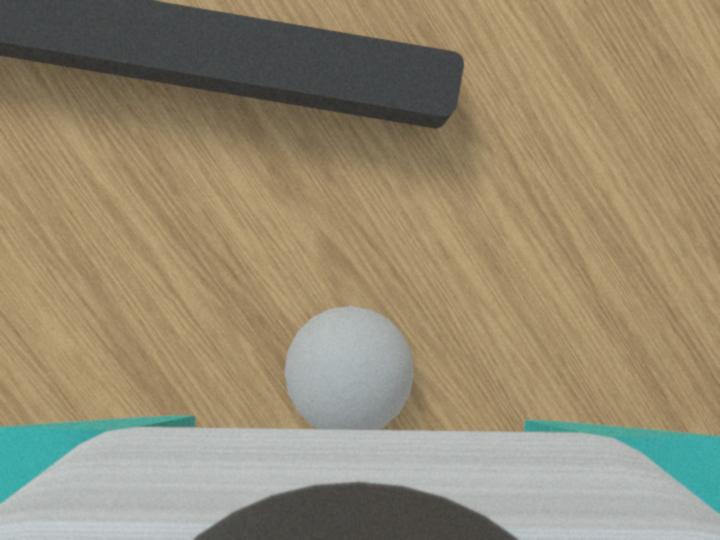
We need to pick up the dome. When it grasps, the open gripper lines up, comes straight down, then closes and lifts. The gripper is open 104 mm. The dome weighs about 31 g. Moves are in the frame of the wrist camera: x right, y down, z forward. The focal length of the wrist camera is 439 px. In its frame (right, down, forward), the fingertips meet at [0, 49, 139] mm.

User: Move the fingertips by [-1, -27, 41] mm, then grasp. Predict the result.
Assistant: The fingers miss it, and close on air.
